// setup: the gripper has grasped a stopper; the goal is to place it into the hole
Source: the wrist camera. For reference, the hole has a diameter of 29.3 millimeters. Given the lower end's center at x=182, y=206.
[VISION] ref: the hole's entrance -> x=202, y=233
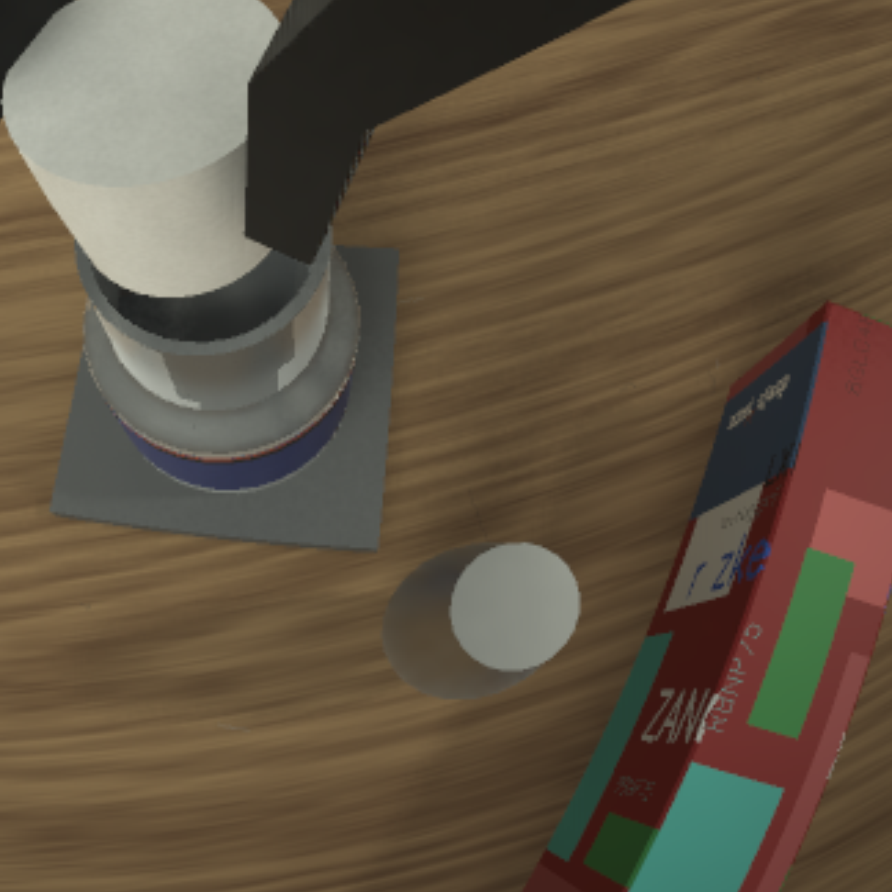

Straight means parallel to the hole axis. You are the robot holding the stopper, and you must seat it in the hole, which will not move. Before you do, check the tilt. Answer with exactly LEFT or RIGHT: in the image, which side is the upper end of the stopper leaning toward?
LEFT
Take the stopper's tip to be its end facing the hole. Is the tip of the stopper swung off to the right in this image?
Yes.
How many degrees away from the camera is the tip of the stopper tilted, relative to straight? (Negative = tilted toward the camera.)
-9.8°
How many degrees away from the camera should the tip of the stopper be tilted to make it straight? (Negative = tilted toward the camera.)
9.8°
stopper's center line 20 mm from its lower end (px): x=149, y=92
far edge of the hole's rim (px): x=180, y=138
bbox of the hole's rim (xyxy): [88, 135, 317, 342]
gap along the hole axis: 8 mm
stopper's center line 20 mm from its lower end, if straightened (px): x=161, y=115
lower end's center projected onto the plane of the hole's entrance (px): x=189, y=234
